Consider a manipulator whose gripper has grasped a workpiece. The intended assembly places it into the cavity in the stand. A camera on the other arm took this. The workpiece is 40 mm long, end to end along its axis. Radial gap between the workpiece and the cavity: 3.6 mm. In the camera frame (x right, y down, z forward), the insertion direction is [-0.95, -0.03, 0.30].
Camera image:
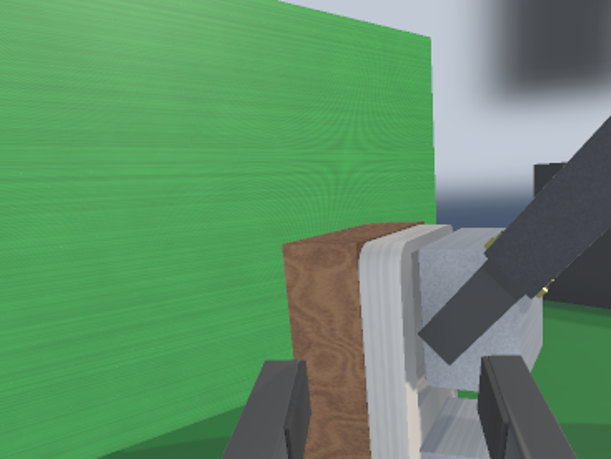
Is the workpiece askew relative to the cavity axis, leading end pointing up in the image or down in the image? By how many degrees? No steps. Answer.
1 degree up
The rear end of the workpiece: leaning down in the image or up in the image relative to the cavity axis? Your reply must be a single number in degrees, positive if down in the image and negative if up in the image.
+1
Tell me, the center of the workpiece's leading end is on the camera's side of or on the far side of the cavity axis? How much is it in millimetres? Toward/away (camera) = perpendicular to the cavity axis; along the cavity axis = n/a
Hard to tell from this view: somewhere between 9.0 mm to the camera's side and 4.0 mm to the far side. I'd look again from closer, or from another side.
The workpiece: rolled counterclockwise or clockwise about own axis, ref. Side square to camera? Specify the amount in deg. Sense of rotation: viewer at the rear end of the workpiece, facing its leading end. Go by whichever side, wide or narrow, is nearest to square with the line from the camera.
16 degrees counterclockwise
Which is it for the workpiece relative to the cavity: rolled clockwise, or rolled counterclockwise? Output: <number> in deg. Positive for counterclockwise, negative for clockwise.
+3
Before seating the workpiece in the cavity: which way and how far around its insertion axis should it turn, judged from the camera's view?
clockwise 3°
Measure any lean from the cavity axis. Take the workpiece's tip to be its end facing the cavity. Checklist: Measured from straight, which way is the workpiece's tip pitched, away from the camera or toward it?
The tip is pitched 6° away from the camera.
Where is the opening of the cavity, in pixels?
[434, 313]
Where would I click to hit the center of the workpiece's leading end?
[445, 300]
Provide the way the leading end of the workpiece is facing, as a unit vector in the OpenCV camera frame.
[-0.92, -0.05, 0.40]
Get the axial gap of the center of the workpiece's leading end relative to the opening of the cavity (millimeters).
4.5
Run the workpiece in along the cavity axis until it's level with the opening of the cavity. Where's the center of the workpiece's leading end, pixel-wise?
[435, 300]
